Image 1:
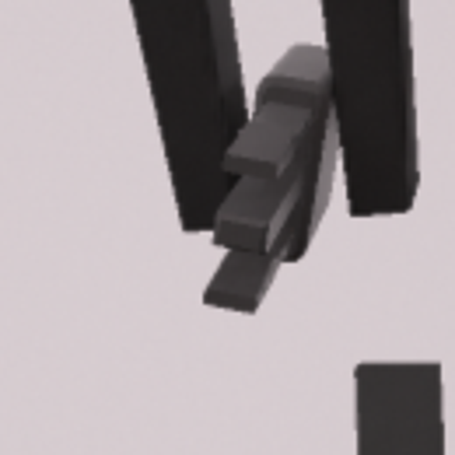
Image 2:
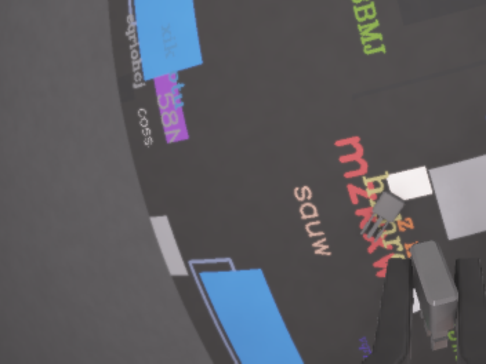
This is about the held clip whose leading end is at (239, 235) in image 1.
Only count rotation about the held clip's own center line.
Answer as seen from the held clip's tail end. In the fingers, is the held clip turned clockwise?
no
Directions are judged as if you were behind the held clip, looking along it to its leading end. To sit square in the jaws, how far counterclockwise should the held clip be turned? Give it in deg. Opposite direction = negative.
-16.7
